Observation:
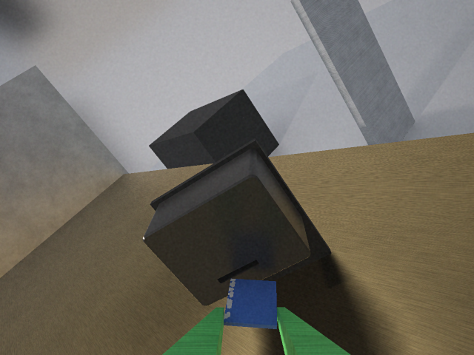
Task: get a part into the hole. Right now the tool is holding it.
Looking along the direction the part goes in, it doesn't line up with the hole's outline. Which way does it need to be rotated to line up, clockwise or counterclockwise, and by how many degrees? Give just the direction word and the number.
counterclockwise 33.7

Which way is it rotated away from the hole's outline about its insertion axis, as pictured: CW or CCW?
CW

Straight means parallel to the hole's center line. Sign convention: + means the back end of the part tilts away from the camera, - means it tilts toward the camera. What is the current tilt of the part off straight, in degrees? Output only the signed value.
-5.5

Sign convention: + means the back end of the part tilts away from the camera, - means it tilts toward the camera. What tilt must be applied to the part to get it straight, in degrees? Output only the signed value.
+5.5

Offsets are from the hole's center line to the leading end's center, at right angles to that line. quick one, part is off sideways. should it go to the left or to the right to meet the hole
to the left

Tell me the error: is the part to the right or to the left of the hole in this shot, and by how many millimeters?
To the right, 8.3 millimeters

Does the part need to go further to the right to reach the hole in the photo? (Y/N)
N

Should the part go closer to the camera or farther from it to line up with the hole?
Closer

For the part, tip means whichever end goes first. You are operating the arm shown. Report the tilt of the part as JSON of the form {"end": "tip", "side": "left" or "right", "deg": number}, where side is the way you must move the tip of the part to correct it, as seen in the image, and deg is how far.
{"end": "tip", "side": "left", "deg": 3.0}

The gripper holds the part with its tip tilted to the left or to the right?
The tip is tilted to the right.
